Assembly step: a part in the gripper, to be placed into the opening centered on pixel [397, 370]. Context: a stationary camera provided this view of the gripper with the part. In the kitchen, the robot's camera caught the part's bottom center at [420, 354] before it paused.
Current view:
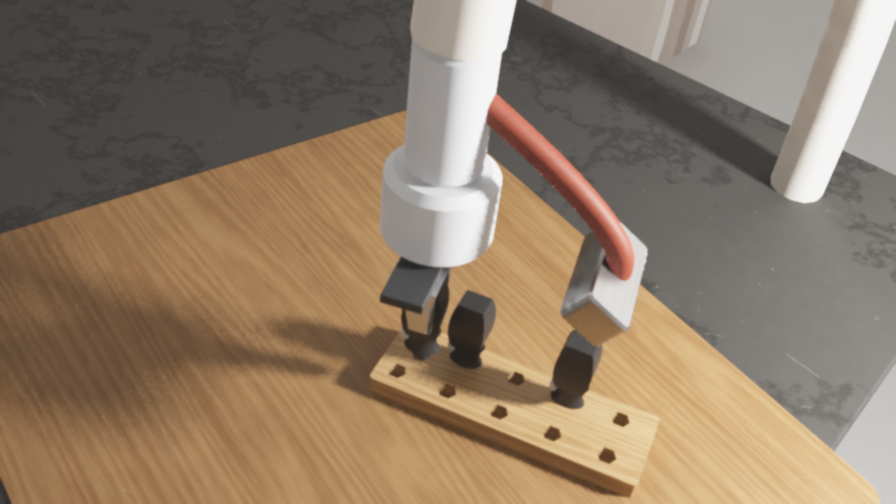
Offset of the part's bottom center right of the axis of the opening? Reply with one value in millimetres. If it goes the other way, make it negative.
14

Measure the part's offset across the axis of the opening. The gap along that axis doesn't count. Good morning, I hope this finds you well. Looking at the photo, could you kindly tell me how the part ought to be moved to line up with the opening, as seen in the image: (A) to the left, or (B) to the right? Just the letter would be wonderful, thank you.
A

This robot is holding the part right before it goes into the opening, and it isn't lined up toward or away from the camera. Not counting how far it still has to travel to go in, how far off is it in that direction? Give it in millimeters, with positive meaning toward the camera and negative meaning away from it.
+2 mm

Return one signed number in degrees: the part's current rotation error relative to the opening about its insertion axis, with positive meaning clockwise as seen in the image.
-9
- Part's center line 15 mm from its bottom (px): [422, 338]
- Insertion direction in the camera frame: [-0.10, 0.75, 0.66]
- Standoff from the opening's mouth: 20 mm
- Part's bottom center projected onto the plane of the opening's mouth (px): [418, 375]
